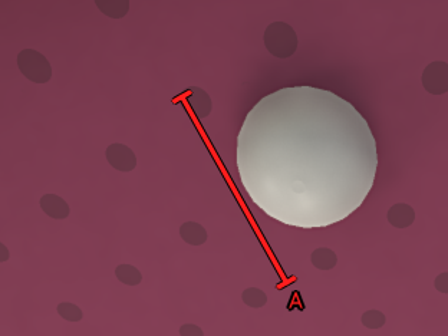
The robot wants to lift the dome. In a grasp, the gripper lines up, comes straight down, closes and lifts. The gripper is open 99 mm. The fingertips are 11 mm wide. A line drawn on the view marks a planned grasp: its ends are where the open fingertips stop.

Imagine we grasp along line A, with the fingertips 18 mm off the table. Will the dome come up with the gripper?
No.
